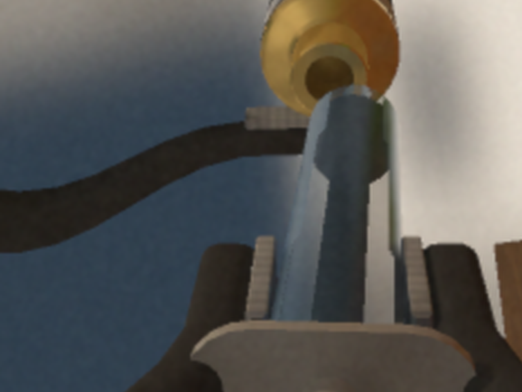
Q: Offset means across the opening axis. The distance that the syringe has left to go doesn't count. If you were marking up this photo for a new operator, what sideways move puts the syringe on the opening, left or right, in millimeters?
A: Left, 4.4 mm
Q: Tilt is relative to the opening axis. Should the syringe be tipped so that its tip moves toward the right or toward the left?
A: Its tip should move toward the left.
